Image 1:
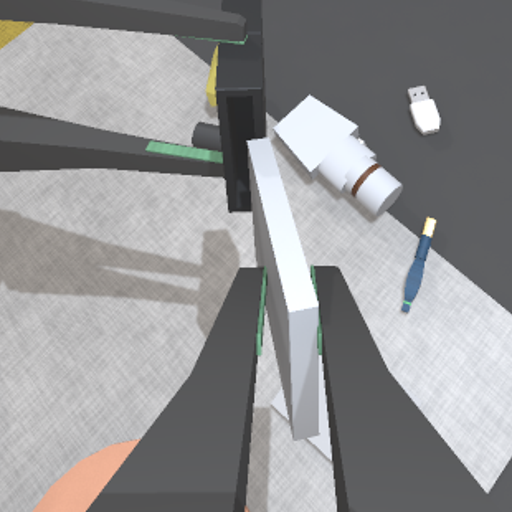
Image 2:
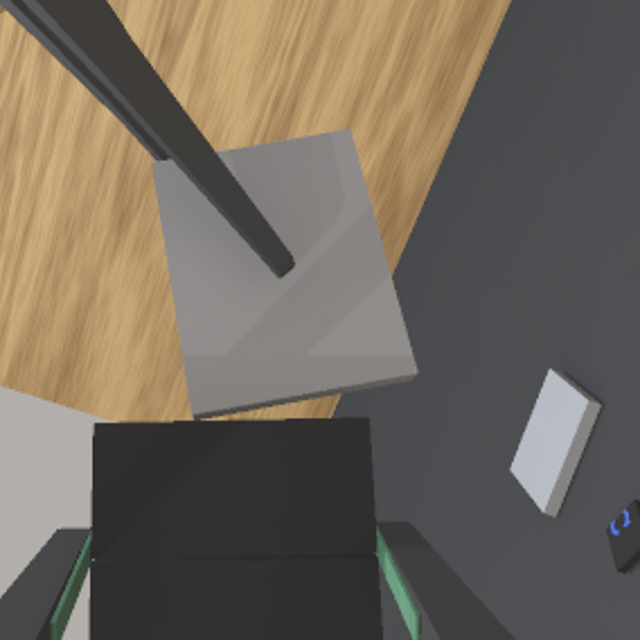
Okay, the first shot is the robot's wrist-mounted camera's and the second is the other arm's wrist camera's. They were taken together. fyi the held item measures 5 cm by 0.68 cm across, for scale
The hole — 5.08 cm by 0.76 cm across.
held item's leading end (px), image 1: (261, 200)
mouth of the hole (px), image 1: (243, 156)
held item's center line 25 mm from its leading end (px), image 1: (276, 259)
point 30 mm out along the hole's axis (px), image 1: (242, 238)
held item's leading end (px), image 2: (304, 397)
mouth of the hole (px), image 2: (231, 420)
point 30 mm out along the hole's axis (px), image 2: (228, 280)
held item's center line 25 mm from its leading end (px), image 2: (281, 291)
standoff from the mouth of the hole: 5 mm
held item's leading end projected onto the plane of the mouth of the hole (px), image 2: (305, 419)
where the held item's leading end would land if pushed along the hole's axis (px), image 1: (261, 189)
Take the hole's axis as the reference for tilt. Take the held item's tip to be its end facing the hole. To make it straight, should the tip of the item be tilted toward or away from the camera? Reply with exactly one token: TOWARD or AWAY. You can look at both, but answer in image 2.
AWAY
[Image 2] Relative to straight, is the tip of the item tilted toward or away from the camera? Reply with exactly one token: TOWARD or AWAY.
TOWARD
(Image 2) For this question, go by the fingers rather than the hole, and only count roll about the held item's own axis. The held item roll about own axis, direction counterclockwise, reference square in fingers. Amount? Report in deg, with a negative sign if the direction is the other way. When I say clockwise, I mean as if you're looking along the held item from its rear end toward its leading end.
+1
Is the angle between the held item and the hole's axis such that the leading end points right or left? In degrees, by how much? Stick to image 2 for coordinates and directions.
10° right
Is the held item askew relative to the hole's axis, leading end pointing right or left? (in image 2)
right
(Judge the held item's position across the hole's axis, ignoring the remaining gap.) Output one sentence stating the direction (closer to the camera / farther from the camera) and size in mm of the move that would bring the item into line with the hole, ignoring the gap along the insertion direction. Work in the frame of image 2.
Move it 6 mm closer to the camera.
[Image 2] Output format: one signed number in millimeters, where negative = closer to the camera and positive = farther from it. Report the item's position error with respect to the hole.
6
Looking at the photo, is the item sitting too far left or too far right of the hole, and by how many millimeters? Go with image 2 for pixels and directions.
Too far right, 16 mm
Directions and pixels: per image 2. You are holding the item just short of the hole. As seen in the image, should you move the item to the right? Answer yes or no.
No
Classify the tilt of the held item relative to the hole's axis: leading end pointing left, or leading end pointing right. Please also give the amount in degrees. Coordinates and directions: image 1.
9° left
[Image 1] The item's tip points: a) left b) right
a
